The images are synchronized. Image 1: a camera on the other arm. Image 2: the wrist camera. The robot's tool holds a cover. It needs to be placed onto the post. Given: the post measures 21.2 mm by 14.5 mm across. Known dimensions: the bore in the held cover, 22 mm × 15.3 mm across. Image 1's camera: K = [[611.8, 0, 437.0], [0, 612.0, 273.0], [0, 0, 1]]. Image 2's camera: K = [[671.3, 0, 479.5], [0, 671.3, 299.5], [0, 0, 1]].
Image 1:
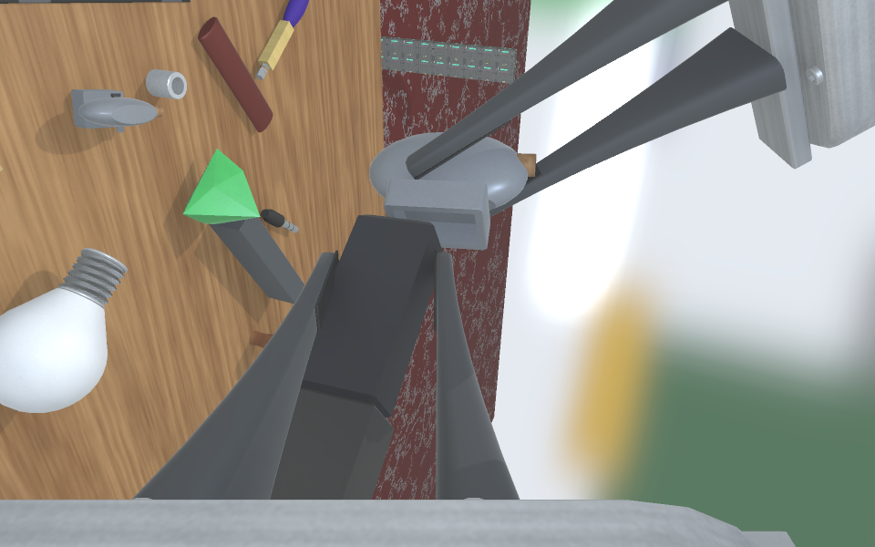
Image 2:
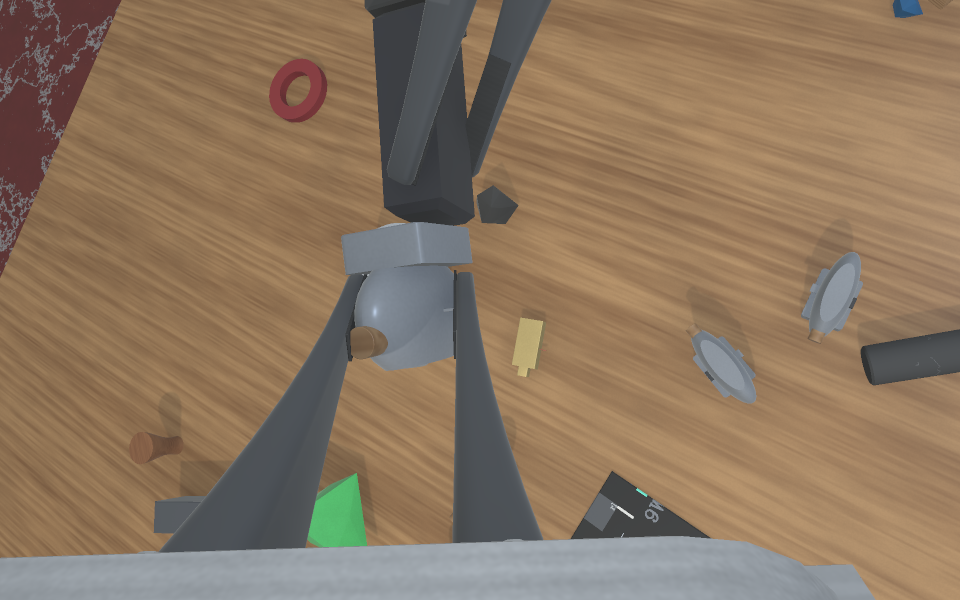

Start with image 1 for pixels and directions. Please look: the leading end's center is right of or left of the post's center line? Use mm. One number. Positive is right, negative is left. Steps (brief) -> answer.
Leading end at [436, 228], post at [404, 229]
Gap along the axis ≈ 3.7 mm
Pushed straight on, it lands at [432, 239]
Its miss has a component of 30.4 px right
Scale that way ≈ 3.7 px/mm
Offset = 30.4 / 3.7 = 8.2 mm
Answer: 8.2
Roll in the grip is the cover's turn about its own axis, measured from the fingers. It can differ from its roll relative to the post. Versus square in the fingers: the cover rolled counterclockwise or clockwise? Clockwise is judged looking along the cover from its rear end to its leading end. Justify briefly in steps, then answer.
Across its leading end, its midline runs from [389, 225] to [485, 231]
Square in the fingers, that would run from [397, 237] to [479, 219]
So it's rolled about 24° counterclockwise
Answer: counterclockwise
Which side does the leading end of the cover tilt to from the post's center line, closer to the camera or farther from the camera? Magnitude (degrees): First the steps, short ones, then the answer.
Leading end at [436, 228]
20 mm back along its center line: [447, 171]
If it were straight, that would be at [456, 171]
The difference has a component of 2.1 px farther from the camera
At about 2.06 px/mm, that's 2.1 / 2.06 = 1.0 mm
Its rear end leans asin(1.0 / 20) = 3° that way, so its leading end points closer to the camera
Answer: 3° closer
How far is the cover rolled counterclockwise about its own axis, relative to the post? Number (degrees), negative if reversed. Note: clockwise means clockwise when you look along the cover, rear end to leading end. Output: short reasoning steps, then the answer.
Across its leading end, its midline runs from [389, 225] to [485, 231]
Matched to the post, that would run from [390, 227] to [485, 229]
So it's rolled about 4° counterclockwise
Answer: 4
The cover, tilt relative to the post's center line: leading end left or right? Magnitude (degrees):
7° right
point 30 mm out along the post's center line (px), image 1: [435, 145]
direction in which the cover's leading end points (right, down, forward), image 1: [-0.15, 0.86, -0.48]
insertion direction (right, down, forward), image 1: [-0.28, 0.85, -0.45]
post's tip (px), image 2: [432, 220]
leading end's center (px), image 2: [407, 231]
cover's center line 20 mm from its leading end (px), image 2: [418, 317]
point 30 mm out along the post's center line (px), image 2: [440, 344]
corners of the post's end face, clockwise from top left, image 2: [396, 216], [437, 209], [465, 223], [427, 230]
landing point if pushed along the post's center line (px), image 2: [406, 215]
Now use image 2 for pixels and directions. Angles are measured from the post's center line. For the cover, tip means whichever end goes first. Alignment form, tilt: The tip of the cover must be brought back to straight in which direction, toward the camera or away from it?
The tip must be brought back 7° away from the camera.
